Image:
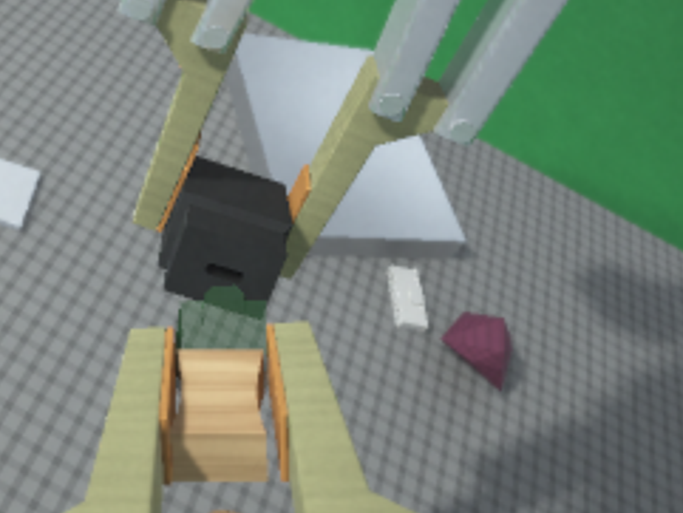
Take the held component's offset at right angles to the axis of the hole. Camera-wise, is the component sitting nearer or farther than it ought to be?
nearer
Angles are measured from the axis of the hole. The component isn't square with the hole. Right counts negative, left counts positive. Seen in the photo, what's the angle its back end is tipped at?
2°
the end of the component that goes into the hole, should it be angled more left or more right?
left
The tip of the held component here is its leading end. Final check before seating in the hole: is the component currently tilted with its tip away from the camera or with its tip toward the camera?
It is tilted with its tip 4° toward the camera.
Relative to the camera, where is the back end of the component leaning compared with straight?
Away from the camera
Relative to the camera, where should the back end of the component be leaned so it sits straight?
Toward the camera
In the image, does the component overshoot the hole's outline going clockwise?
No.
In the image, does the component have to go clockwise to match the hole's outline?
Yes.
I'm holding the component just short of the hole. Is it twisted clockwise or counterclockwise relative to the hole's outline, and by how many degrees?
Counterclockwise, 21 degrees.
